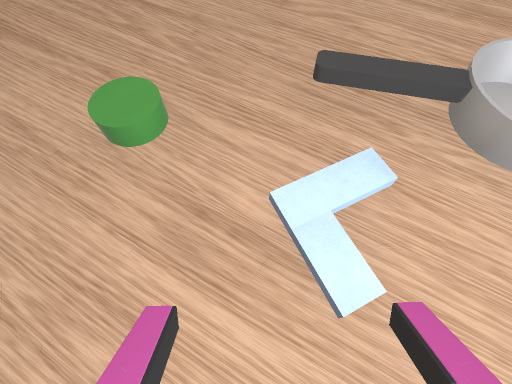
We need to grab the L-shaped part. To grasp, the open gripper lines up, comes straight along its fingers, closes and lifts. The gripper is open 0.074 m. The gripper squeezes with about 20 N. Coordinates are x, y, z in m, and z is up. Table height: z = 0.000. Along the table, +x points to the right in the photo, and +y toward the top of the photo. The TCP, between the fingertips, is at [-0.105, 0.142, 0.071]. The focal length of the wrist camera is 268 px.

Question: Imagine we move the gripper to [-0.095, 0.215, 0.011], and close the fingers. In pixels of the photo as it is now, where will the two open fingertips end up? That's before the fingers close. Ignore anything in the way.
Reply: [231, 202] and [341, 200]

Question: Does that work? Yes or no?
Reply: No
